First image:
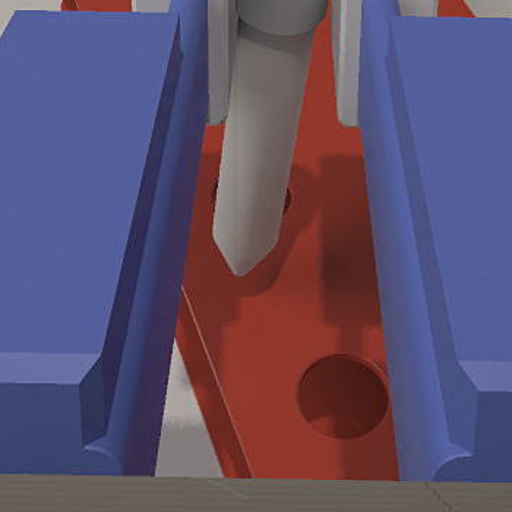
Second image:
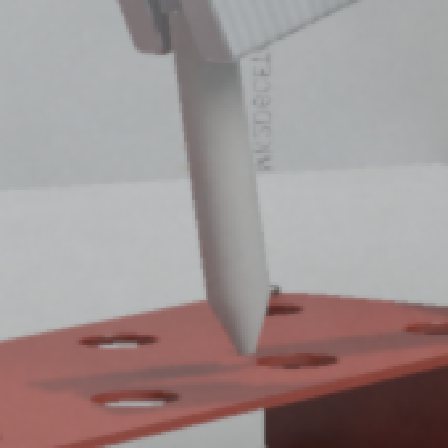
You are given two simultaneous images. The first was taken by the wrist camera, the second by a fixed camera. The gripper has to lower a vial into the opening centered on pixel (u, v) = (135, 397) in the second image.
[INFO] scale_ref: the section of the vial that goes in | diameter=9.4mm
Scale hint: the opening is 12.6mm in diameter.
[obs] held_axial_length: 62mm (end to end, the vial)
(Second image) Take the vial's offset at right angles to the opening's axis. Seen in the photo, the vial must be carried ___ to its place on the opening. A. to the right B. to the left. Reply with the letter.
B
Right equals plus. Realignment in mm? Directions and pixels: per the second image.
-16.2 mm
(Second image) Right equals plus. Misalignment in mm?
16.2 mm
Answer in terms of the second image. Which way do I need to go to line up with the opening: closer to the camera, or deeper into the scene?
Closer to the camera.
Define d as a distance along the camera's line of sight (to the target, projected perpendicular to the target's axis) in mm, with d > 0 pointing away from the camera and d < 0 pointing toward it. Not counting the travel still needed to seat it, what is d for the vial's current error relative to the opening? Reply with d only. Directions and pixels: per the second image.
6.8
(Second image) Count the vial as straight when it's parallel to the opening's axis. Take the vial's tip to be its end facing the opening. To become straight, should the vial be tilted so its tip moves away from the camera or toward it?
It should be tilted so its tip moves away from the camera.
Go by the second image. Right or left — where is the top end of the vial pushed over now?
It is pushed over to the left.
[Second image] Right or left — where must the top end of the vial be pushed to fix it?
It must be pushed to the right.
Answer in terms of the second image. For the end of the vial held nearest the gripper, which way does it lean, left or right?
left
